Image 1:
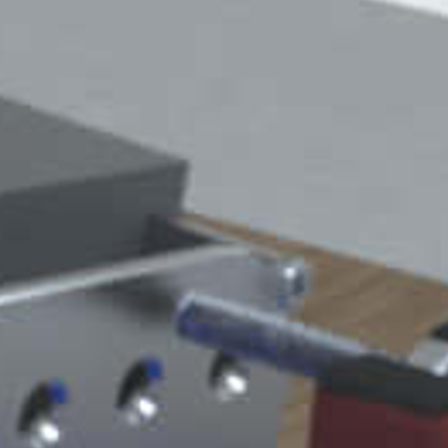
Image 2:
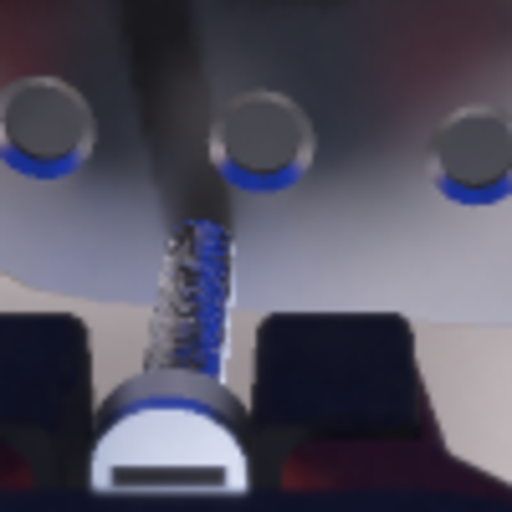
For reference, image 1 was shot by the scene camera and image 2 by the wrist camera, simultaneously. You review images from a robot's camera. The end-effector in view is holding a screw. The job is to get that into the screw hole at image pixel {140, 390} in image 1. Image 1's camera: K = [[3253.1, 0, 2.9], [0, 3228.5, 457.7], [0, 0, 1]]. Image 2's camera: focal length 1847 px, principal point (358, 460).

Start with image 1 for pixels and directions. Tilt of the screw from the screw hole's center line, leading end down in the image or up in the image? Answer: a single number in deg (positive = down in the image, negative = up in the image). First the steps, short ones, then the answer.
Leading end at (187, 315)
20 mm back along its center line: (328, 360)
If it were straight, that would be at (326, 368)
The difference has a component of 8.1 px up in the image
At about 8.79 px/mm, that's 8.1 / 8.79 = 0.9 mm
Its tail end leans asin(0.9 / 20) = 3° that way, so its leading end points down in the image
Answer: 3
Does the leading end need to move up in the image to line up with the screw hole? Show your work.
Leading end at (187, 315), screw hole at (140, 390)
Gap along the axis ≈ 1.7 mm
Pushed straight in, it lands at (176, 311)
Its miss has a component of 86.5 px up in the image
Scale that way ≈ 8.5 px/mm
Offset = 86.5 / 8.5 = 10.2 mm
Answer: no
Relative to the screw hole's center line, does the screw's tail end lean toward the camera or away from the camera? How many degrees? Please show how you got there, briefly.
Leading end at (187, 315)
20 mm back along its center line: (328, 360)
If it were straight, that would be at (326, 368)
The difference has a component of 1.1 px toward the camera
At about 4.47 px/mm, that's 1.1 / 4.47 = 0.2 mm
Its tail end leans asin(0.2 / 20) = 1° that way, so its leading end points away from the camera
Answer: 1° toward
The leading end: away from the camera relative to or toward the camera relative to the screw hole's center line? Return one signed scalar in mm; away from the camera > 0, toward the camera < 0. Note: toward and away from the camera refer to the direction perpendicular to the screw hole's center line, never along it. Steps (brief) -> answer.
Image 1: leading end at (187, 315), screw hole at (140, 390)
Image 2: leading end at (201, 251), screw hole at (261, 142)
Let g be the gap along the axis, d the offset away from image 1's camera, and s the offset downward in image 1
s ≈ -10.2 mm
In image 1 it looks 1.9 mm out along the axis: 0.84 g + 0.55 d + 0.01 s = 1.9
In image 2 it looks -4.4 mm across the axis (right is positive): -0.94 d + 0.34 s = -4.4
Solving: g = 1.7 mm, d = 1.0 mm
Answer: 1.0
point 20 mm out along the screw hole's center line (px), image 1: (277, 444)
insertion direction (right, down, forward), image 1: [-0.75, -0.32, 0.57]
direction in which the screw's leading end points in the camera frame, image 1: [-0.76, -0.28, 0.58]
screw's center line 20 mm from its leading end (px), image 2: (185, 359)
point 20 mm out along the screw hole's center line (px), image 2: (255, 226)
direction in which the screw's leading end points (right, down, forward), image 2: [-0.02, -0.50, 0.87]
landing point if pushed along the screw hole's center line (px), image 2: (202, 243)
